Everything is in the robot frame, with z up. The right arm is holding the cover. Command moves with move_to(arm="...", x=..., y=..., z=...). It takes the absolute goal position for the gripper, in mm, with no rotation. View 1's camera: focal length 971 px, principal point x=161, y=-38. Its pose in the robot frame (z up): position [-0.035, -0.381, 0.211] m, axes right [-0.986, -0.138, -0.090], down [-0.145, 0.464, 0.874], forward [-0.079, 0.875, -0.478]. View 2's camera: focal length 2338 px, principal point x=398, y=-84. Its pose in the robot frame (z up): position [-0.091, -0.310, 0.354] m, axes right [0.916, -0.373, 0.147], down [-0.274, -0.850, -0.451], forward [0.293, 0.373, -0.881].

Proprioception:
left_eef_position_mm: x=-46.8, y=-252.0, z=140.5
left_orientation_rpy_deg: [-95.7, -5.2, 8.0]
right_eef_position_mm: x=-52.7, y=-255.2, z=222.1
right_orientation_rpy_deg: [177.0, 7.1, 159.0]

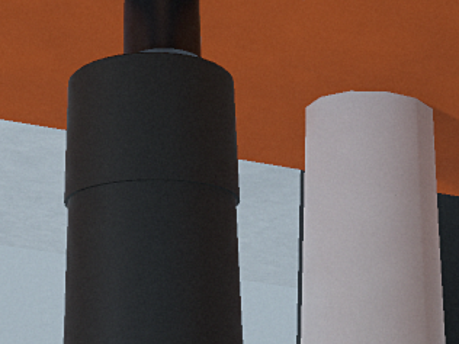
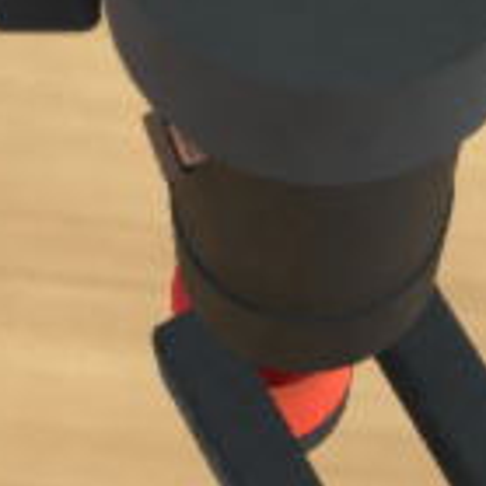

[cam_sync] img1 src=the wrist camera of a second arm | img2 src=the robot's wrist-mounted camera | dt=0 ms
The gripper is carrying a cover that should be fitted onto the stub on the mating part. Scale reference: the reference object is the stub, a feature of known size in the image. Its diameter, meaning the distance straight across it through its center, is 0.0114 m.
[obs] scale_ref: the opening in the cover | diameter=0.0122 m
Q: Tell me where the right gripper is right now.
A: x=-52.7, y=-255.2, z=222.1
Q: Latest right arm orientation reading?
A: [177.0, 7.1, 159.0]
